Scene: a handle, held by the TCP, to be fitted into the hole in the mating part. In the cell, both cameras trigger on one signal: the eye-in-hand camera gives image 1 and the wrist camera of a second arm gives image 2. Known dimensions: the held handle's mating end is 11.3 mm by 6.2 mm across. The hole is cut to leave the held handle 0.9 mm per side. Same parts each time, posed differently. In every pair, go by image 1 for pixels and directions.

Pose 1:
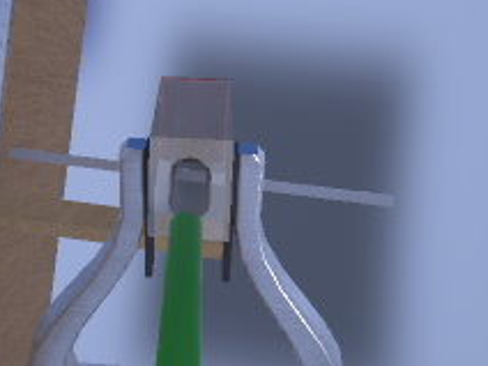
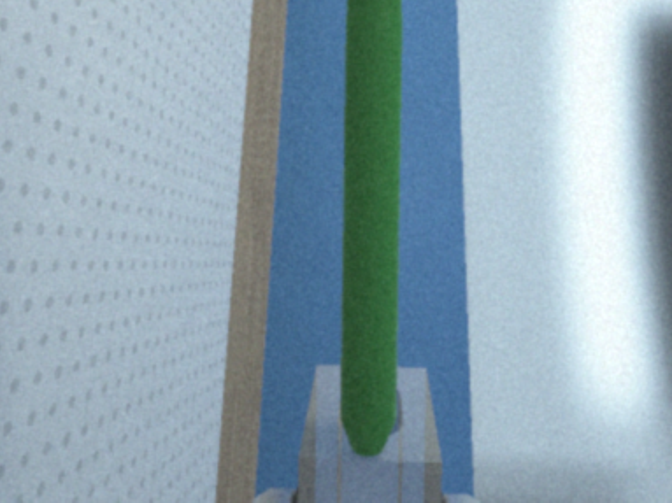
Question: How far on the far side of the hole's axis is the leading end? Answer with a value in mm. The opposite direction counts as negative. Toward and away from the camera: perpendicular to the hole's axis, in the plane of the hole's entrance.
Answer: 7.8
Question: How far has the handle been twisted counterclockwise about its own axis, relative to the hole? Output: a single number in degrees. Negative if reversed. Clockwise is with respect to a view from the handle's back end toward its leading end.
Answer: 1
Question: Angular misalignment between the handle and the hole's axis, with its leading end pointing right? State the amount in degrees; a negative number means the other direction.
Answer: 0
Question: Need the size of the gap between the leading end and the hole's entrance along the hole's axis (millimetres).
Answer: 0.9 mm

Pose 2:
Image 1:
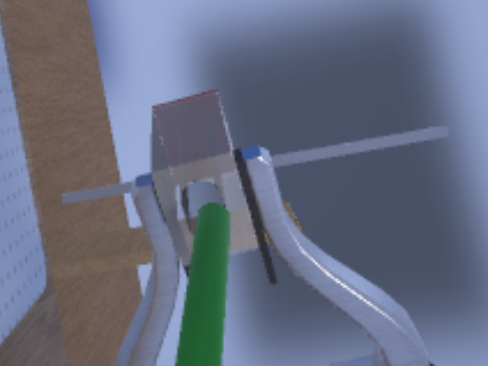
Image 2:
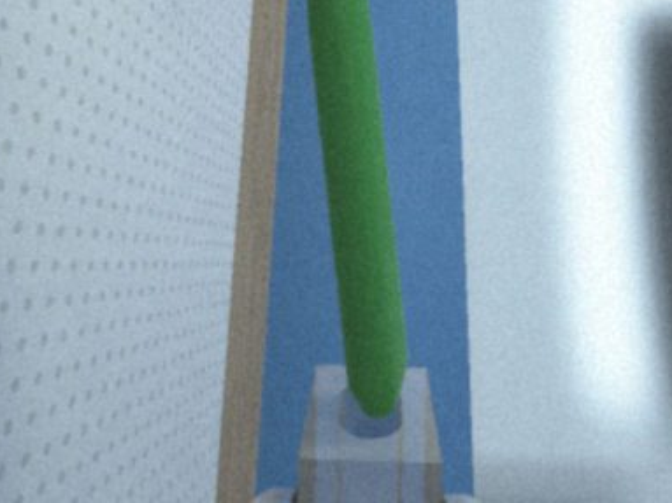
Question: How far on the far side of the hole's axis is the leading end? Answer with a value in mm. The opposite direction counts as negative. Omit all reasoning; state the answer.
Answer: 1.2
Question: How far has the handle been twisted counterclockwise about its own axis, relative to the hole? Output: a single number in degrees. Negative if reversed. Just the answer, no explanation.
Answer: -16
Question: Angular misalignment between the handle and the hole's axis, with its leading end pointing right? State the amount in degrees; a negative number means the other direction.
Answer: 7
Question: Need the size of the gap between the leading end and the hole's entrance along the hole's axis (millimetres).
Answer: 1.4 mm

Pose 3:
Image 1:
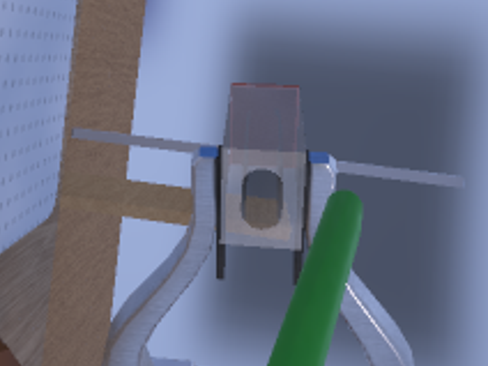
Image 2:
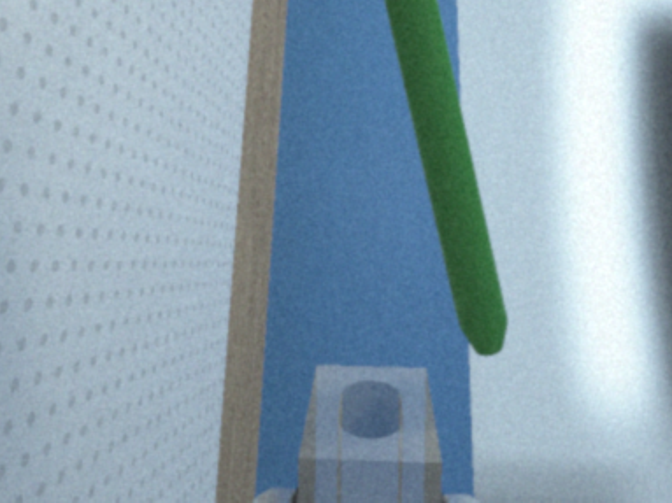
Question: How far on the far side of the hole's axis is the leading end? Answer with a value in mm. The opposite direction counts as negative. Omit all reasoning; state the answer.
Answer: -1.8
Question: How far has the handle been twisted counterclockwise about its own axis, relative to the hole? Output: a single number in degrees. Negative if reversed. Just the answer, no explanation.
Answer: -1
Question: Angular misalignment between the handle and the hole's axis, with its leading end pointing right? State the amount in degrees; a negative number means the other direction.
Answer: 14
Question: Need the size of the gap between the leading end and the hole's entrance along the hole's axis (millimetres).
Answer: 7.2 mm

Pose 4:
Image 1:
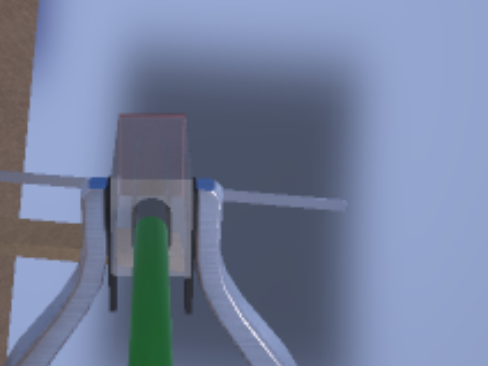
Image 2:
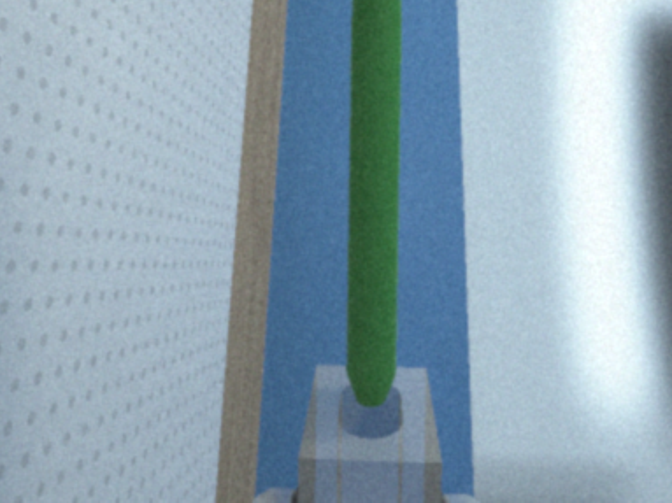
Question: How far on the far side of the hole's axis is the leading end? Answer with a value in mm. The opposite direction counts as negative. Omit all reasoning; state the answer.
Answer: 0.0
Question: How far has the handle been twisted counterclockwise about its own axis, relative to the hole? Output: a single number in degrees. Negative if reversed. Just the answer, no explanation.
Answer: 0
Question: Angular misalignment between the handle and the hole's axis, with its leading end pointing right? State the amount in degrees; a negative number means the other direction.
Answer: 0
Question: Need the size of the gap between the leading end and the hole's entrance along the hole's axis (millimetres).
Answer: 1.9 mm

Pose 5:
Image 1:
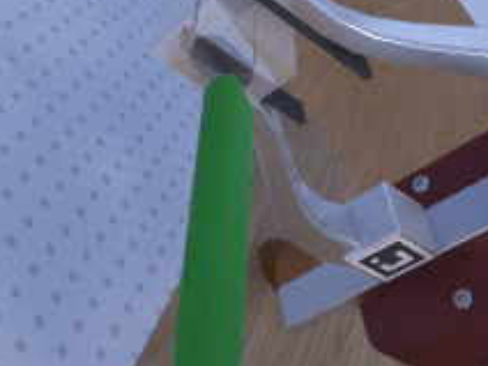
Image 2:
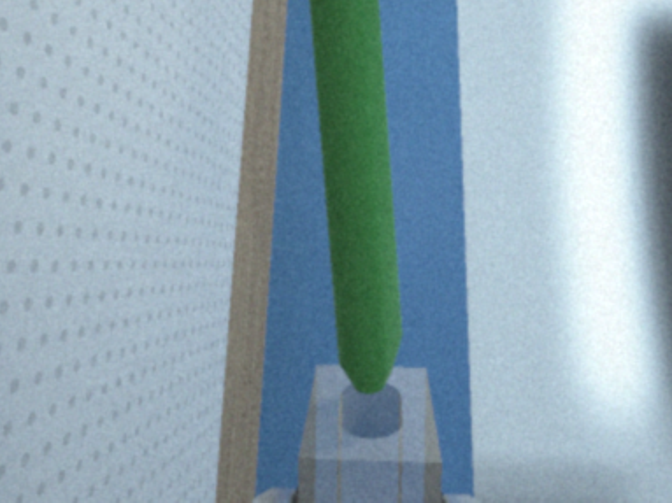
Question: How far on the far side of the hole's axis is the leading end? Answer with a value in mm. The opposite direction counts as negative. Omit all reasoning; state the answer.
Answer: 1.3
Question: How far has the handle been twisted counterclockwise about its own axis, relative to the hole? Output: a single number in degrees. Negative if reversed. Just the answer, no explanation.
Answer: -19
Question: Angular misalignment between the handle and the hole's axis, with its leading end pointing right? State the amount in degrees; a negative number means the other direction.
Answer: 0
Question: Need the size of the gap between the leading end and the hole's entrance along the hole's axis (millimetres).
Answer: 5.0 mm
